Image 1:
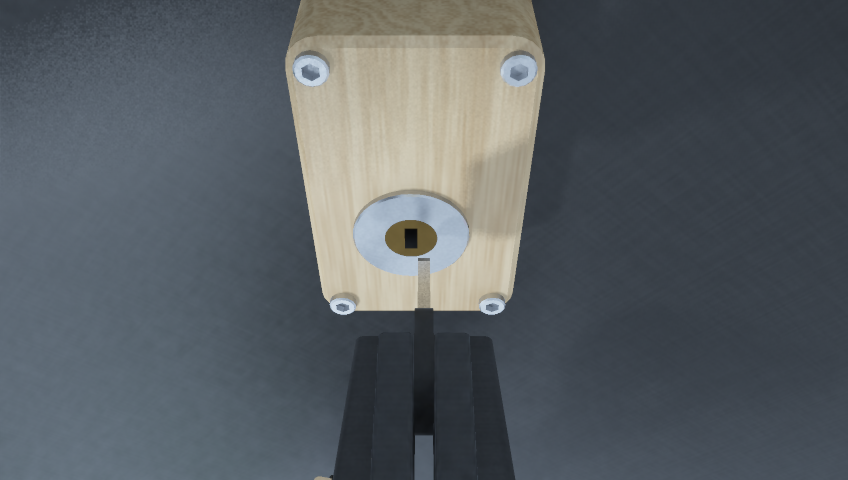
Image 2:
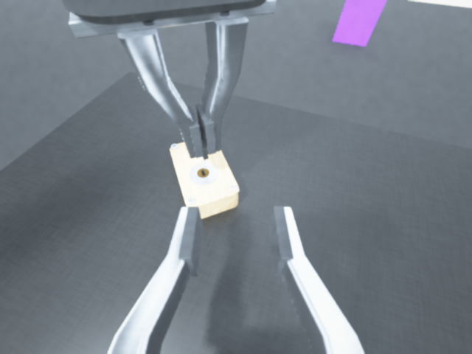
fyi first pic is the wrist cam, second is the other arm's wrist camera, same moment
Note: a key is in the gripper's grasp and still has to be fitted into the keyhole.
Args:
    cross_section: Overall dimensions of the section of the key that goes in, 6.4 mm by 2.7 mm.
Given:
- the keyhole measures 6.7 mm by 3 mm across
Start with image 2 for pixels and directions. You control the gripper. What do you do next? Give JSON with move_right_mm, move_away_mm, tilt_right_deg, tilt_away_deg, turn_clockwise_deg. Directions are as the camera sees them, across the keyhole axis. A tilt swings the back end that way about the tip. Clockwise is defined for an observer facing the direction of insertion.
{"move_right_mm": -3.0, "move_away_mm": -0.3, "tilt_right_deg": 0, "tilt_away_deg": 0, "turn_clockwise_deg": 0}
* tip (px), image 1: [424, 260]
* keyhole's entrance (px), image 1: [411, 238]
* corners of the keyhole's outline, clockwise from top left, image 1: [404, 228], [417, 228], [417, 248], [405, 248]
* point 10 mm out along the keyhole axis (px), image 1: [410, 270]
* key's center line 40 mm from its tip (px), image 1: [424, 418]
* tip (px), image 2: [205, 167]
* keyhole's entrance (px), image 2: [203, 172]
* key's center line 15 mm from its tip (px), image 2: [203, 156]
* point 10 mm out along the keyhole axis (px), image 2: [202, 166]
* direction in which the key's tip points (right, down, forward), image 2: [-0.02, 0.59, 0.81]
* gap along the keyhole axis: 6.9 mm
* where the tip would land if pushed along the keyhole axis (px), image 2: [206, 172]
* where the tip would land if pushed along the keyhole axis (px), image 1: [424, 239]
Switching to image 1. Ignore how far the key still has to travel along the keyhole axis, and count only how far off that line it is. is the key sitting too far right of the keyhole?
yes
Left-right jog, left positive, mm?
3.0 mm
